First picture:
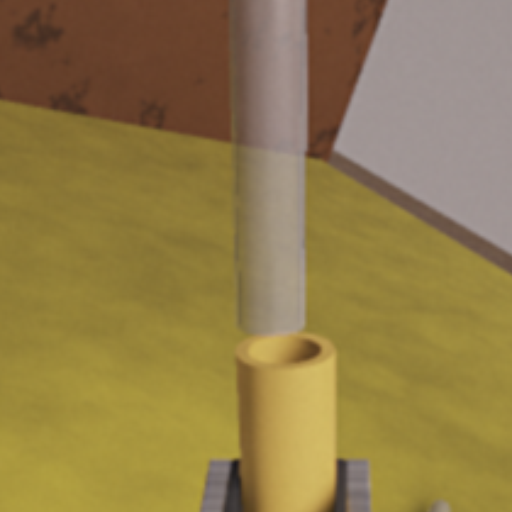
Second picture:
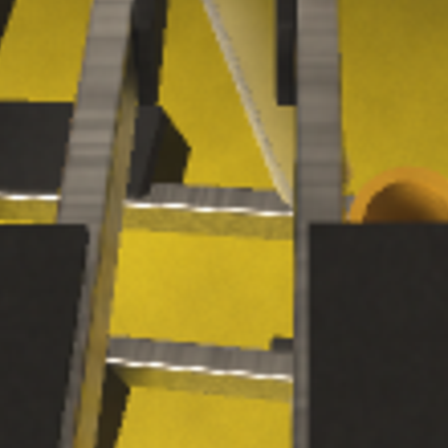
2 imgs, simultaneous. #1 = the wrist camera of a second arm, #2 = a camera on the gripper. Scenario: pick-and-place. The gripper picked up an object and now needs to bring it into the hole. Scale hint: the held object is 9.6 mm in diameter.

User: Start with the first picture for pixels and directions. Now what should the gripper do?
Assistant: Shift the object 2.1 mm right and 10.6 mm farther from the camera. Then guide it straight in.
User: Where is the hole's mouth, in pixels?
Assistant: (285, 349)
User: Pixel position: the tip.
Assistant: (269, 324)
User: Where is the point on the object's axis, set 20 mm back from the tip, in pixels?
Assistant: (268, 180)
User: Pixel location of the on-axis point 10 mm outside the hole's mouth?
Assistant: (283, 287)
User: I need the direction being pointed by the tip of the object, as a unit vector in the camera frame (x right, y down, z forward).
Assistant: [-0.02, 0.93, 0.38]
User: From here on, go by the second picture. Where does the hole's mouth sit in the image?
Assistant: (407, 223)
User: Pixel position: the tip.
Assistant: (313, 174)
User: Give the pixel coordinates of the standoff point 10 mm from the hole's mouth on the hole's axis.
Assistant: (395, 187)
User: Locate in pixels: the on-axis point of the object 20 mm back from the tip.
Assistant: (286, 98)
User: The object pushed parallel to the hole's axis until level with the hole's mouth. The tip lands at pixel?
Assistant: (324, 203)
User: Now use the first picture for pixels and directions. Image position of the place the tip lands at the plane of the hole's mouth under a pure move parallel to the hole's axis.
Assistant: (271, 378)
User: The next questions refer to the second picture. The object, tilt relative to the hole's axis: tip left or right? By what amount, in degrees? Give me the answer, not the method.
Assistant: 1 deg left
